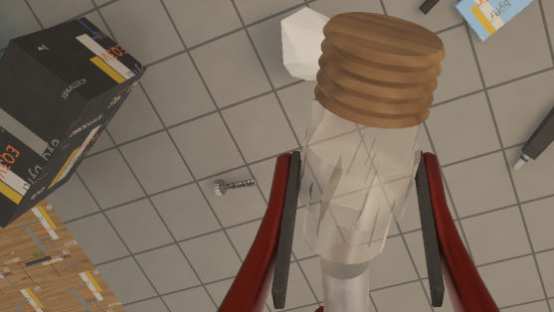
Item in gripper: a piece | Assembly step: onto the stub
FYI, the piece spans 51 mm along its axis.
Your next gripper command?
Swing the piece's back end 10° left and 5° closer to the camera, pivoting on its leading end. Then slide it straight on.
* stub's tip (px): [344, 260]
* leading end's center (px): [344, 236]
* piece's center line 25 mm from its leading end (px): [362, 148]
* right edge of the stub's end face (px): [369, 259]
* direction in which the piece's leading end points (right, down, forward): [-0.19, 0.81, 0.56]
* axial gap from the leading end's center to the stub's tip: 8.7 mm
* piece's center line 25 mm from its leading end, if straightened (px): [341, 152]
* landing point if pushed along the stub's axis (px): [344, 260]
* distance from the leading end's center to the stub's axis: 0.0 mm
